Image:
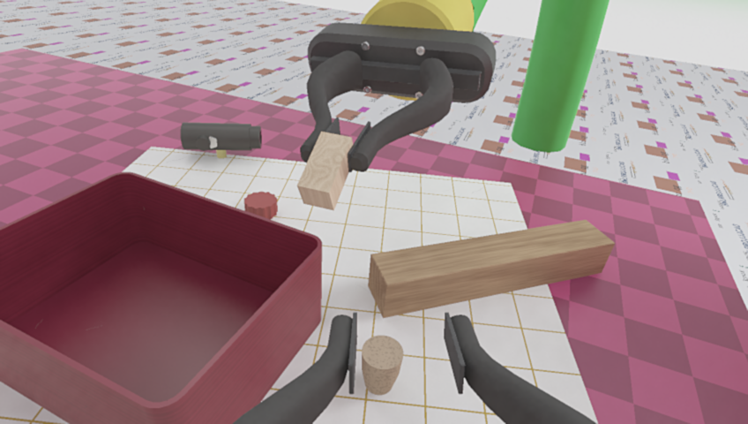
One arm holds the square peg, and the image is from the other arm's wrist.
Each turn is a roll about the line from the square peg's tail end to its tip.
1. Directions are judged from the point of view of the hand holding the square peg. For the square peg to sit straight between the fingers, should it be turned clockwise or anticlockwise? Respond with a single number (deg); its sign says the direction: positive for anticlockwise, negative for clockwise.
-4

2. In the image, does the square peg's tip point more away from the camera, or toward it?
Toward
